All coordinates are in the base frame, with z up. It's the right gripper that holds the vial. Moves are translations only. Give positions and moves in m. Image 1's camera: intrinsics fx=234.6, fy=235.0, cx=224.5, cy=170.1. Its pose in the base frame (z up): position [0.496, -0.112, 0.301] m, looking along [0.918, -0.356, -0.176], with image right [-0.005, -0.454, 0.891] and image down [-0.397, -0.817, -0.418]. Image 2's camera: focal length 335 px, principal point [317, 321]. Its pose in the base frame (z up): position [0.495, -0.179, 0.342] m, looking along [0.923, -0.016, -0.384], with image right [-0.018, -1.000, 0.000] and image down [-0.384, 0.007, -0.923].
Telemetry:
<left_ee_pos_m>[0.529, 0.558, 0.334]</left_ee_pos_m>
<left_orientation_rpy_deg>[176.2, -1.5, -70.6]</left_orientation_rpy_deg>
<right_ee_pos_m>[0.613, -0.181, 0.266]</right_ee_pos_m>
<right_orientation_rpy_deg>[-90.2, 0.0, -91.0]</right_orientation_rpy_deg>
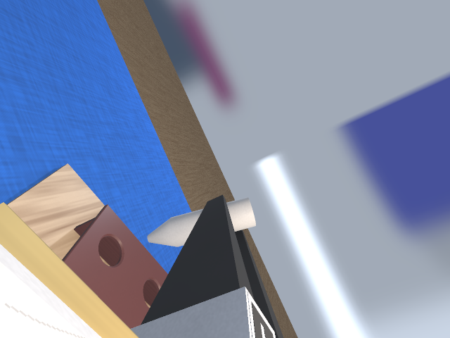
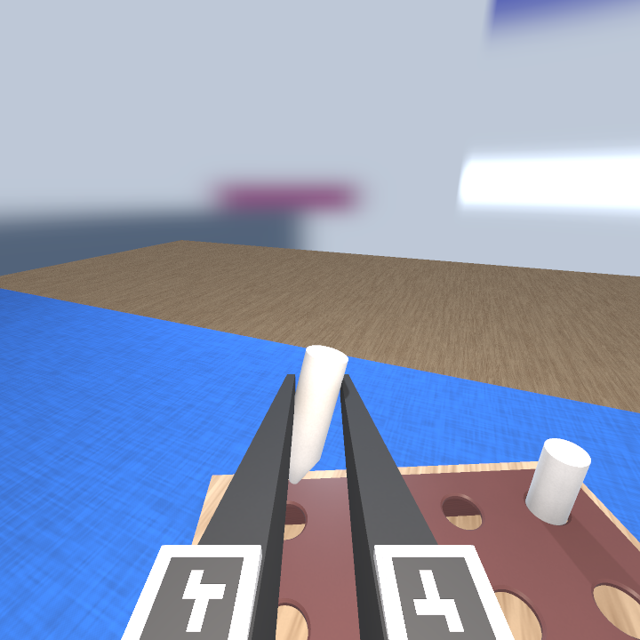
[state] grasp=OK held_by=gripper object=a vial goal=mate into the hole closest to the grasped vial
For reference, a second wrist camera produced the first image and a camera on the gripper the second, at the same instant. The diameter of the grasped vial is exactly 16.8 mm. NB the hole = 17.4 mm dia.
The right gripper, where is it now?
[0.613, -0.181, 0.266]
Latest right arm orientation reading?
[-90.2, 0.0, -91.0]
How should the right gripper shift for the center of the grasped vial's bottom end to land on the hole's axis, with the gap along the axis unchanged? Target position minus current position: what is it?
[-0.002, 0.004, 0.000]
